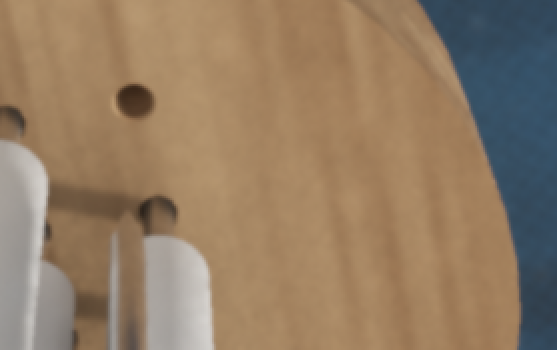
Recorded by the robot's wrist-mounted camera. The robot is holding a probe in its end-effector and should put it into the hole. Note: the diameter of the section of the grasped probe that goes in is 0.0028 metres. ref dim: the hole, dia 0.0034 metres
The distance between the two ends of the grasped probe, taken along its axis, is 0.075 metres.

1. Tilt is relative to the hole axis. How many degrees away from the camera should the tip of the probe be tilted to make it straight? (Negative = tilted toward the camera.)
2°
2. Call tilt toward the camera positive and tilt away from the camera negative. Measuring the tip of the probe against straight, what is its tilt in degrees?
+2°
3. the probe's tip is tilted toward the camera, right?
yes
